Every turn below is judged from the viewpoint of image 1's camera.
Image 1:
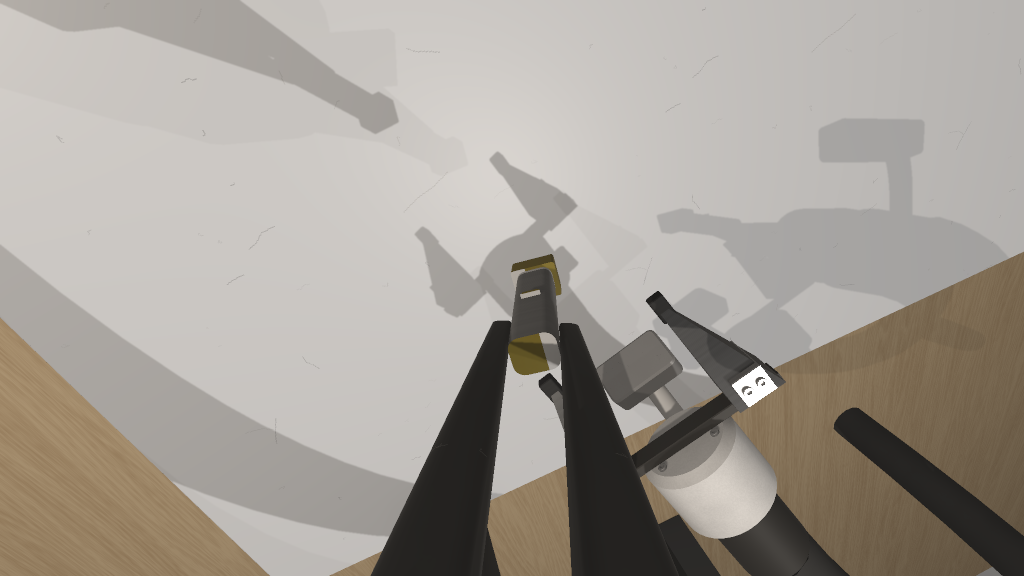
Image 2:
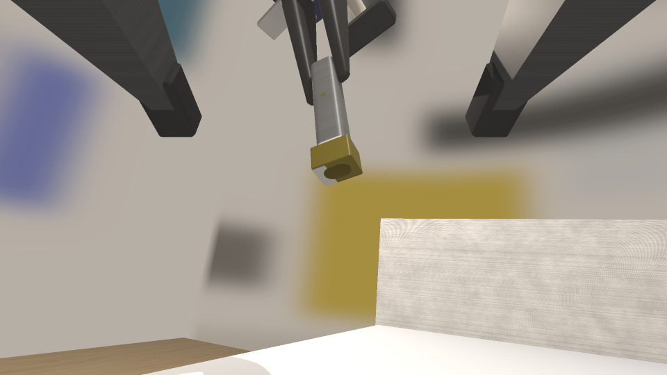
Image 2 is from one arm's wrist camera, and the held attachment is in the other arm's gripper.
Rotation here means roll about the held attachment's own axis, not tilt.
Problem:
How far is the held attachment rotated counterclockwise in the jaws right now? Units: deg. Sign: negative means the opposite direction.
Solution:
17

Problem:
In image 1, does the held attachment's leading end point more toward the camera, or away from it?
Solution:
Away
